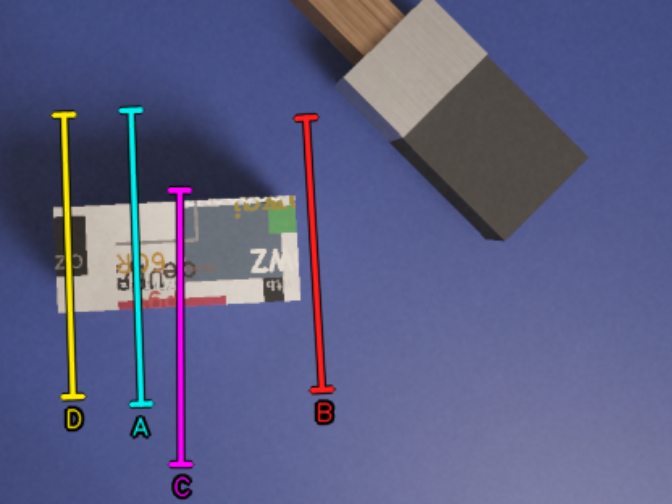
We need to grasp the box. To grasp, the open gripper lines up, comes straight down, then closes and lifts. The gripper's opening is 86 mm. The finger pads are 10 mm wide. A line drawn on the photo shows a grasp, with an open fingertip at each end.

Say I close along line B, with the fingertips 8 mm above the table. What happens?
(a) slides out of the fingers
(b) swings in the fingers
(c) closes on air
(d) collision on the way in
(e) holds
c
